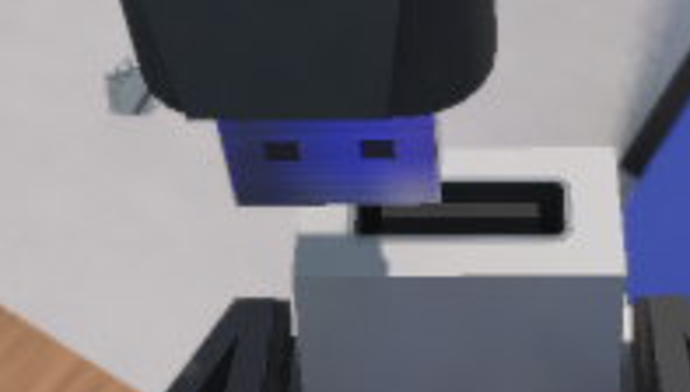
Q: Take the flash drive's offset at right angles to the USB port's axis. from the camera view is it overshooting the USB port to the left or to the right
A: to the left
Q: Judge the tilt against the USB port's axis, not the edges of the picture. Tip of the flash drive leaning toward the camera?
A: No
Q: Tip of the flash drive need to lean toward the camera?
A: Yes
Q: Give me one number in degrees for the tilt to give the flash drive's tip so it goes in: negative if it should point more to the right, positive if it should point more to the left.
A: +2.1°
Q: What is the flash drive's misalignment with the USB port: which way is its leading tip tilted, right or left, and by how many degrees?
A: Right, 2.1 degrees
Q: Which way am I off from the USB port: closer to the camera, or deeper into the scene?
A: Closer to the camera.
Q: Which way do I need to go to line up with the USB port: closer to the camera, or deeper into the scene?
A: Deeper into the scene.
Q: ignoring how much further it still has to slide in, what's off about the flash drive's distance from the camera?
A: it's too close
